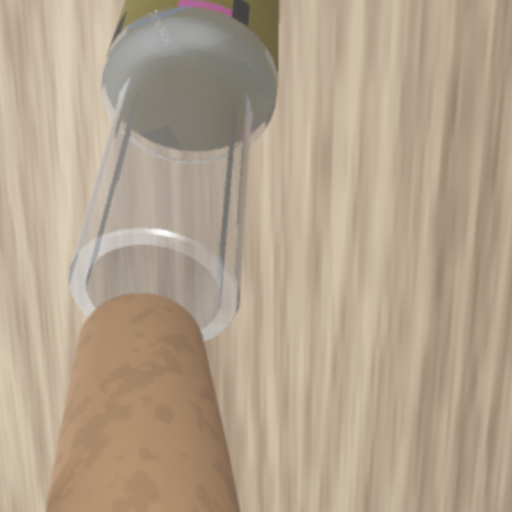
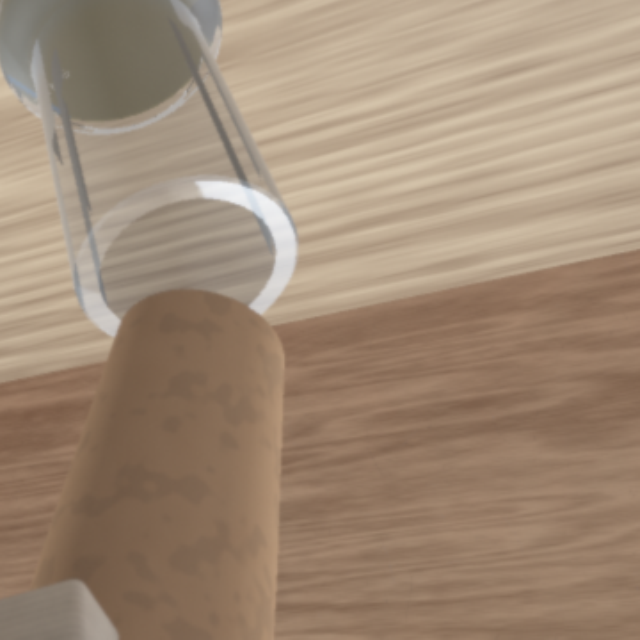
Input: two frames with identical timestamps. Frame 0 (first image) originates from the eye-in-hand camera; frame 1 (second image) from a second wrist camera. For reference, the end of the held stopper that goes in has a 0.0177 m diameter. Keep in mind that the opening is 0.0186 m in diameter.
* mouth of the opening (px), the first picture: (152, 293)
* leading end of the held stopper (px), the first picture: (140, 349)
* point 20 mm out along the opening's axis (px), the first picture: (129, 425)
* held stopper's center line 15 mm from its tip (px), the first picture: (141, 429)
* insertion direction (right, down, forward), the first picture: [0.17, -0.58, 0.80]
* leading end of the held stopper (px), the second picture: (198, 351)
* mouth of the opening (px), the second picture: (188, 269)
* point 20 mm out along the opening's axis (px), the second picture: (240, 426)
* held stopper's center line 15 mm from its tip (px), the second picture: (174, 485)
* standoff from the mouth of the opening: 0.010 m
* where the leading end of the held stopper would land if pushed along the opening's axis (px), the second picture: (174, 276)
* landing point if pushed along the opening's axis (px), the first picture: (151, 285)

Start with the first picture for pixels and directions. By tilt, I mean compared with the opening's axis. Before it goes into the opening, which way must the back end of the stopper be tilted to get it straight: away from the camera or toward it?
The back end must be tilted 20.5° away from the camera.

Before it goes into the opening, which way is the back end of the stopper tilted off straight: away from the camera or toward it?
The back end is tilted 20.5° toward the camera.

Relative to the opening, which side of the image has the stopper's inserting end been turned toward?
Left

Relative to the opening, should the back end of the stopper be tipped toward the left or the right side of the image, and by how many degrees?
Toward the left side, 6.2 degrees

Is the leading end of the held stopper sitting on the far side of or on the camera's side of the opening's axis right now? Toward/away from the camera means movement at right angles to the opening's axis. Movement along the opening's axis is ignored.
camera's side

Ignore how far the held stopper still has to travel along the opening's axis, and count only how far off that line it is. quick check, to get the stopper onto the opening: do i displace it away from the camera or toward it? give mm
away from the camera, 1 mm

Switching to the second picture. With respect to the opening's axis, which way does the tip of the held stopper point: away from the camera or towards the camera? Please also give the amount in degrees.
6.4 degrees away

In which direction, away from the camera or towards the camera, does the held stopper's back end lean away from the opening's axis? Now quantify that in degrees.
6.4 degrees towards
